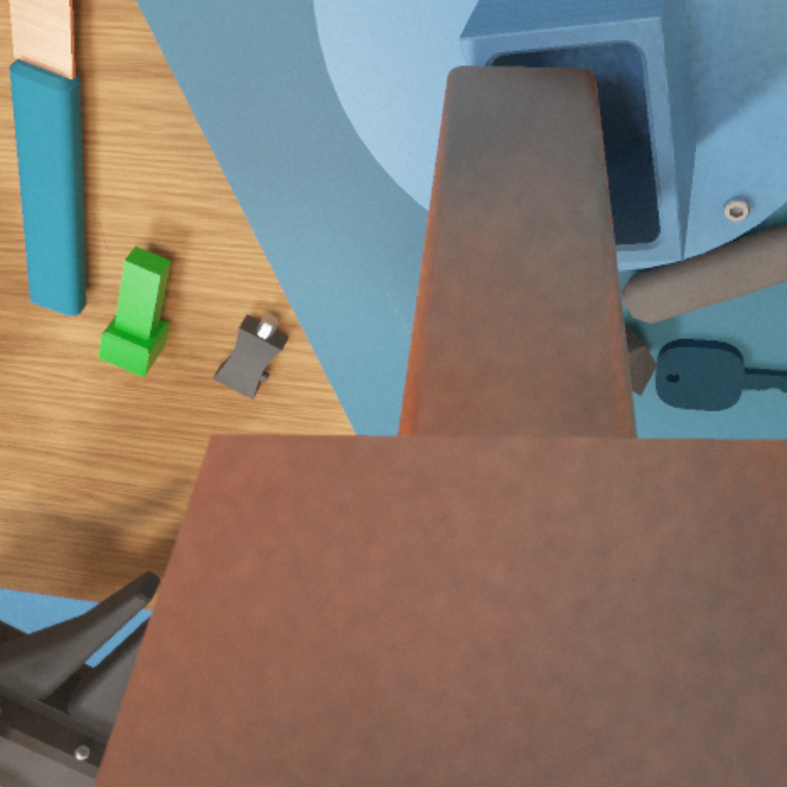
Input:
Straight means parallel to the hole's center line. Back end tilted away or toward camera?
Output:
toward
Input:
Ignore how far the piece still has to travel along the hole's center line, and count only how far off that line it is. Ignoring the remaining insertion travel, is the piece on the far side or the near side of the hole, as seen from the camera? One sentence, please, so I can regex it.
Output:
It is on the far side.
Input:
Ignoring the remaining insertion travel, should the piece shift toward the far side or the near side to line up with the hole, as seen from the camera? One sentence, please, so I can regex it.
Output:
It should shift toward the near side.
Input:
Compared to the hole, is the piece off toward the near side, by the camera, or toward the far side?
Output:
Toward the far side, 4.2 mm.
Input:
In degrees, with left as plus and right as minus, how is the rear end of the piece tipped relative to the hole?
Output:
-9°
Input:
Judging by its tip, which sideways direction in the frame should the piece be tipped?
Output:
Right
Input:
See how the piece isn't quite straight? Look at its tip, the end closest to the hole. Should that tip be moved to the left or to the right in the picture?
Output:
Right
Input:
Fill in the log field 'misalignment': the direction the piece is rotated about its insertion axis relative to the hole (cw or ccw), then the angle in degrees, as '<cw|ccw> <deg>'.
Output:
cw 12
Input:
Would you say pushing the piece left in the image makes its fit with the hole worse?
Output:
Yes
